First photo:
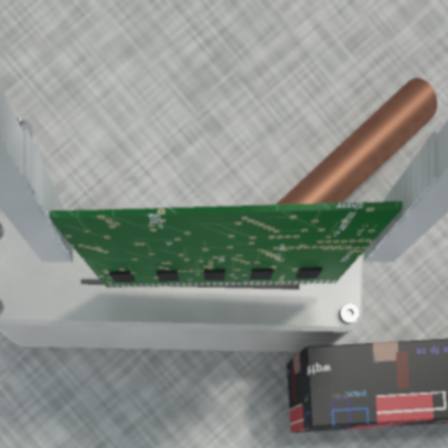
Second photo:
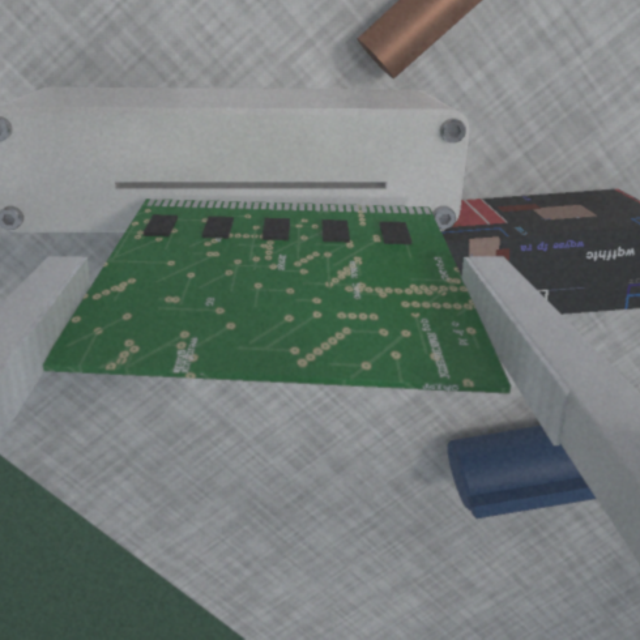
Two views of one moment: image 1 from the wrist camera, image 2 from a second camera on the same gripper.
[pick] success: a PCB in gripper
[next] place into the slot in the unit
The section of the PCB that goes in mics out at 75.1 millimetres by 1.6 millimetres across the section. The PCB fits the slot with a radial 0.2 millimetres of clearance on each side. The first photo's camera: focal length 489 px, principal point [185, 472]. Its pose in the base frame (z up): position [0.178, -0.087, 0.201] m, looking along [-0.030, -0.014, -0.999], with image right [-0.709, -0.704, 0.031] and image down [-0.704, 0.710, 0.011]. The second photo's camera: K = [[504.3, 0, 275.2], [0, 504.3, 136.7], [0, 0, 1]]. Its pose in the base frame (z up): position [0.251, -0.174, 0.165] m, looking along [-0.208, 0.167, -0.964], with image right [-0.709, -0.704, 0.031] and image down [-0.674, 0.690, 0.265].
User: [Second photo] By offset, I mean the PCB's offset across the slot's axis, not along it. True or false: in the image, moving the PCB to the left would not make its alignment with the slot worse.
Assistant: True
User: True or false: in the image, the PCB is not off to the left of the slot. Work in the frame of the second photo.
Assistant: True
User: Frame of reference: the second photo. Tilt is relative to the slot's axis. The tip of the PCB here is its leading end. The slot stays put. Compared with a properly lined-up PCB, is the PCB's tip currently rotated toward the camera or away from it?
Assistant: The tip is rotated 6° toward the camera.
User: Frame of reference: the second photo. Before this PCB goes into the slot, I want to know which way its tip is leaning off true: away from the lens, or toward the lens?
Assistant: Toward the lens
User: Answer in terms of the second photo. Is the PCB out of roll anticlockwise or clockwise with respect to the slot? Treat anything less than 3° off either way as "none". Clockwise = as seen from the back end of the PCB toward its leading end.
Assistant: none
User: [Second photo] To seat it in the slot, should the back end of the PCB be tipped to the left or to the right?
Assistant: right
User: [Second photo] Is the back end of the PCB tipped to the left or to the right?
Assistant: left
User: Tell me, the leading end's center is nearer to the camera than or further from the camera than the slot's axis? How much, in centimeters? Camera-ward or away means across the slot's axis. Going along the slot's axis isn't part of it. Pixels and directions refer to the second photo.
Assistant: 0.29 cm further
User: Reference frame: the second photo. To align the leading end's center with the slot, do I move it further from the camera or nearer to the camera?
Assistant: nearer
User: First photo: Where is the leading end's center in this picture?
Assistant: [219, 283]
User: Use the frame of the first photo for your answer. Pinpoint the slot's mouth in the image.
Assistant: [190, 284]
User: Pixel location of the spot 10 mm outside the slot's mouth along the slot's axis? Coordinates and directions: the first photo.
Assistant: [192, 272]
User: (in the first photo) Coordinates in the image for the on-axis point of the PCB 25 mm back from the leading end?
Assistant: [220, 258]
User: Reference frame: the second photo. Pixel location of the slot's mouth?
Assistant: [251, 185]
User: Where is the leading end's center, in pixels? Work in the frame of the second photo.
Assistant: [285, 204]
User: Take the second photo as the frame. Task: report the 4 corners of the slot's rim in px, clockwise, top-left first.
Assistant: [119, 182], [381, 182], [381, 188], [119, 188]
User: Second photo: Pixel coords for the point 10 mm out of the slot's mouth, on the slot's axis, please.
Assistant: [251, 199]
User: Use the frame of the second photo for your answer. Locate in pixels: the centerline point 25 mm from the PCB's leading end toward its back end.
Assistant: [280, 260]
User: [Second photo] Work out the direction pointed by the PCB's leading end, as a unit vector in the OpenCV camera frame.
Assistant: [0.06, -0.36, 0.93]
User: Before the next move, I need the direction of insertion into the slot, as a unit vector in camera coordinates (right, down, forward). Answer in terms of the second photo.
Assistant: [-0.03, -0.26, 0.96]
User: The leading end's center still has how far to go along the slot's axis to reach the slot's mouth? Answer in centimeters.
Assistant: 0.79 cm
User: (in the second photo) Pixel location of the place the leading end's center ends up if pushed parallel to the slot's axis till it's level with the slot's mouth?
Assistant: [284, 193]
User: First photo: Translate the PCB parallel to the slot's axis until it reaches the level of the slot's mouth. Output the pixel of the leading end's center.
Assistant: [217, 291]
